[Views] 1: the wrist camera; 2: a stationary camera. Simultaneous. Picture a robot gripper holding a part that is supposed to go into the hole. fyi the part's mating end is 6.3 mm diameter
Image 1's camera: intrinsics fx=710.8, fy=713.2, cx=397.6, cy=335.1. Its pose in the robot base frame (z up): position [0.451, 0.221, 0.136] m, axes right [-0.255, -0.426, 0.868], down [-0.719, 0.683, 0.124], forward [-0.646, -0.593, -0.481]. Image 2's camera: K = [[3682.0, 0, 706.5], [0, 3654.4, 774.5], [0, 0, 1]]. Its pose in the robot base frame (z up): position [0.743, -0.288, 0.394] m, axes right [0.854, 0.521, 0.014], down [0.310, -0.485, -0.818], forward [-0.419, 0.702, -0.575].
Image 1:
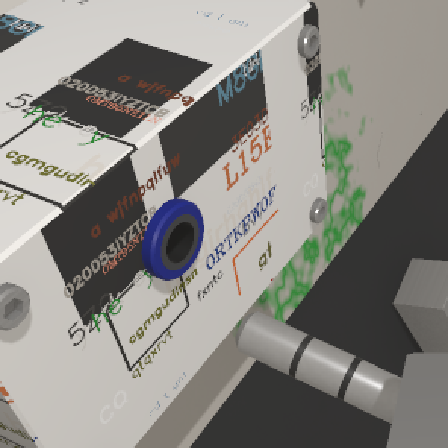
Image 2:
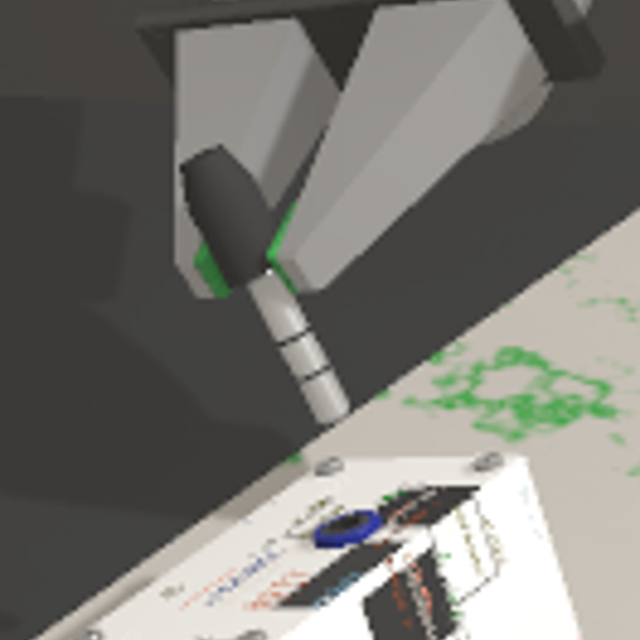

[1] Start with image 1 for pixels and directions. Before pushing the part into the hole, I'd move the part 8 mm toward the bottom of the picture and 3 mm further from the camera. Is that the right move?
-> Not yet. That move goes the wrong way. Swing the part's back end 3° toward the top of the picture and 9° nearer to the camera, pivoting on its tip. Shift the part 8 mm toward the top of the picture and 3 mm further from the camera. Then slide it straight in.
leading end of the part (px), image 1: [243, 328]
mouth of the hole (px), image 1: [180, 242]
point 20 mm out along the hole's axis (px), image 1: [293, 286]
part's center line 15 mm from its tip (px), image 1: [337, 373]
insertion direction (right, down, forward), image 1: [-0.90, -0.35, 0.25]
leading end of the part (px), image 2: [336, 418]
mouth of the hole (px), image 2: [345, 524]
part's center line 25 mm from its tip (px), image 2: [272, 295]
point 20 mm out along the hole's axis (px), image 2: [310, 422]
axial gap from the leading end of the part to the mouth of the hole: 17 mm
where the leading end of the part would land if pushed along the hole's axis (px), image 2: [365, 503]
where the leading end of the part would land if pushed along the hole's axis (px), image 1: [147, 289]
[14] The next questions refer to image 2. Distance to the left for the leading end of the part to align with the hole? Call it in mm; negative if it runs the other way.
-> +5
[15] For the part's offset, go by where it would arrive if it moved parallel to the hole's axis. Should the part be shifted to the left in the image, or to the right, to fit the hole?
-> It should be shifted to the left.
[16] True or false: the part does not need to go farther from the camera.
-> True
